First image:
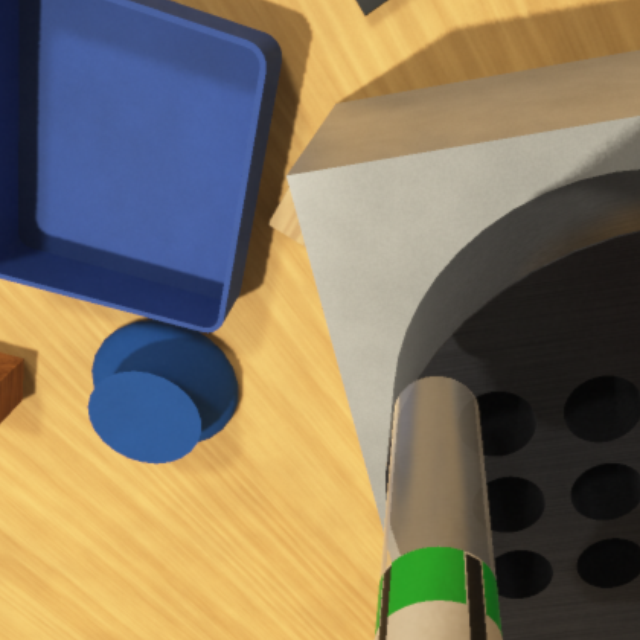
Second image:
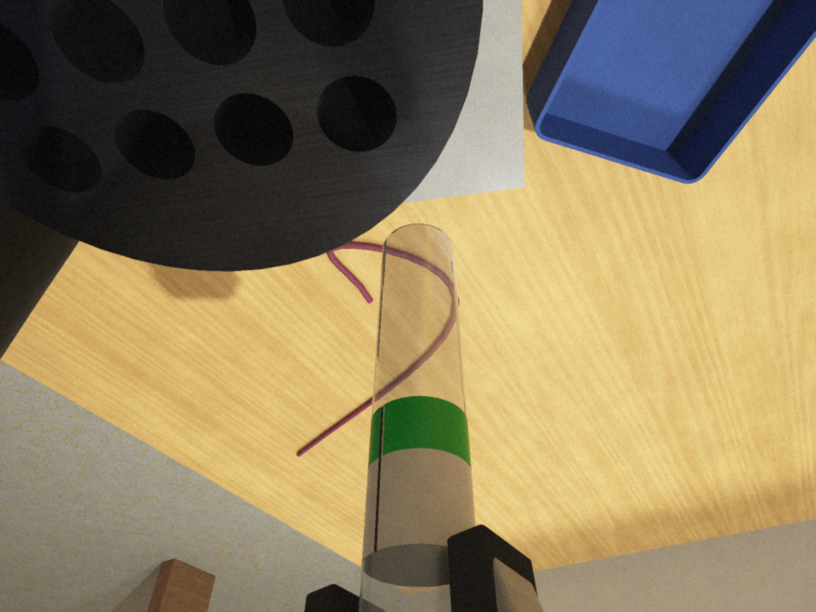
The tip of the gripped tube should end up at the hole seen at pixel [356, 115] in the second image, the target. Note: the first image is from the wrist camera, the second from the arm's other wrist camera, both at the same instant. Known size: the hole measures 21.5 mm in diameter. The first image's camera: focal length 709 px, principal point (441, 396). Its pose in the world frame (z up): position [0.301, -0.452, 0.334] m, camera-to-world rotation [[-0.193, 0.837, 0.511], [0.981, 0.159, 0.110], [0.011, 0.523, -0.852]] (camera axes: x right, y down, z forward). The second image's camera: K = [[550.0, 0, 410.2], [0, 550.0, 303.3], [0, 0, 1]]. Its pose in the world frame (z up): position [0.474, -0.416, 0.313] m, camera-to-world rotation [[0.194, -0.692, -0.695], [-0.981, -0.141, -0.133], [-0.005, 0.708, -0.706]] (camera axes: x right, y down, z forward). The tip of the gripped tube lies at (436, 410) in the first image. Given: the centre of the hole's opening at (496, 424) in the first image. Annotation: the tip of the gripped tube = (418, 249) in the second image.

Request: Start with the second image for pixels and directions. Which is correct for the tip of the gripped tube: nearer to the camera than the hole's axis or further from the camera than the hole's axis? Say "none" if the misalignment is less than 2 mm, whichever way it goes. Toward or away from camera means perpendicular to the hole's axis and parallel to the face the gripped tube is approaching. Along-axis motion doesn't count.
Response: further
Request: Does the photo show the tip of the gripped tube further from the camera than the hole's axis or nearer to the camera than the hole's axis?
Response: further
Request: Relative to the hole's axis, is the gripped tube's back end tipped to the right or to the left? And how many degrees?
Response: 0 deg
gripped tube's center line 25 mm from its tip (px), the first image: (437, 480)
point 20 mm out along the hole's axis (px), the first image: (503, 469)
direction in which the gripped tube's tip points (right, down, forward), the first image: [-0.01, -0.52, 0.85]
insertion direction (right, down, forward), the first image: [-0.01, -0.52, 0.85]
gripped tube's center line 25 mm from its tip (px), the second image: (418, 319)
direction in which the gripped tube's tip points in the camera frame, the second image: [0.01, -0.71, 0.71]
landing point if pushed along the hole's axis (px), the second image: (417, 189)
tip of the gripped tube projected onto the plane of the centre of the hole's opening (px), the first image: (436, 350)
